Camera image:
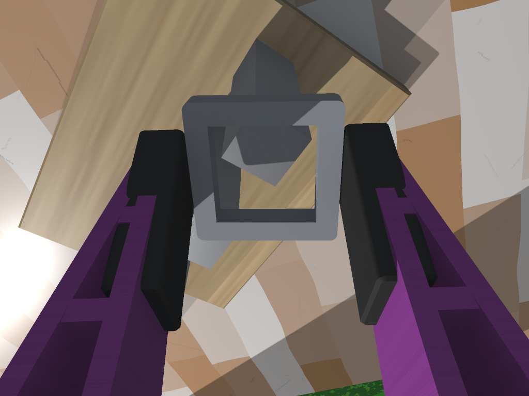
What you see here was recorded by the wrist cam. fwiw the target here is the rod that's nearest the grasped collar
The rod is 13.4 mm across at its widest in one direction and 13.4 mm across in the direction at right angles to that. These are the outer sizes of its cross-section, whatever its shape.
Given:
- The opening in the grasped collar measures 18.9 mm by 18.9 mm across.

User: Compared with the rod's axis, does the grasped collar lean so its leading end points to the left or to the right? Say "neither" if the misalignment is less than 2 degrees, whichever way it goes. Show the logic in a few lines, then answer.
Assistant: Leading end at (266, 165)
10 mm back along its center line: (263, 188)
If it were straight, that would be at (267, 195)
The difference has a component of 3.2 px to the left
At about 5.89 px/mm, that's 3.2 / 5.89 = 0.5 mm
Its rear end leans asin(0.5 / 10) = 3° that way, so its leading end points to the right
Final answer: Right

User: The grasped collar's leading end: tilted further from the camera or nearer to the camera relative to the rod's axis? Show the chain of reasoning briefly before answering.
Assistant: If it were straight, the grasped collar would be seen about 30° from end-on
It's seen about 23° from end-on
Its rear end leans 30 - 23 = 7° nearer to the camera, so its leading end points further from the camera
Final answer: Further

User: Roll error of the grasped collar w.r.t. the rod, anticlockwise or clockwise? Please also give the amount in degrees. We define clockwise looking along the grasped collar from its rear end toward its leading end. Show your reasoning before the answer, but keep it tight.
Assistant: Across its leading end, its midline runs from (195, 165) to (337, 164)
Matched to the rod, that would run from (204, 127) to (323, 200)
So it's rolled about 34° anticlockwise
Final answer: Anticlockwise, 34 degrees

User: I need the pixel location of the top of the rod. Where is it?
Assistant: (266, 148)

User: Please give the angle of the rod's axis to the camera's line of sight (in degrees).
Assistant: 28 degrees

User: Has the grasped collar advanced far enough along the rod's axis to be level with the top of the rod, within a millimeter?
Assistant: No

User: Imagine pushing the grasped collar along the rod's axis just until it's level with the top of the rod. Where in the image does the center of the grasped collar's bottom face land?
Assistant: (265, 149)
